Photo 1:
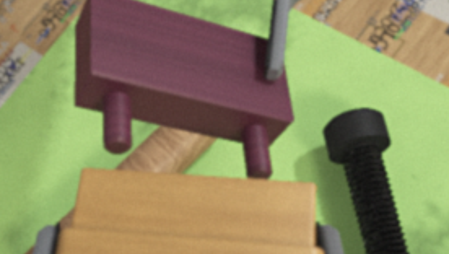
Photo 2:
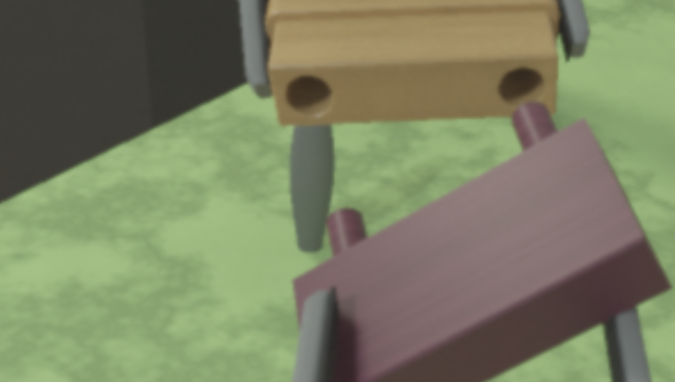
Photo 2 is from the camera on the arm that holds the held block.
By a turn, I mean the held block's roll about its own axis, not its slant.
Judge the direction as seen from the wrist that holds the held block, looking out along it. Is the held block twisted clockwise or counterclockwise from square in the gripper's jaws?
counterclockwise
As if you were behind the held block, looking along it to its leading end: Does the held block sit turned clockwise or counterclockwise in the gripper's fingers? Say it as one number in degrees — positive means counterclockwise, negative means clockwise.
27
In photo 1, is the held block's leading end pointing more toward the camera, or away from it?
toward
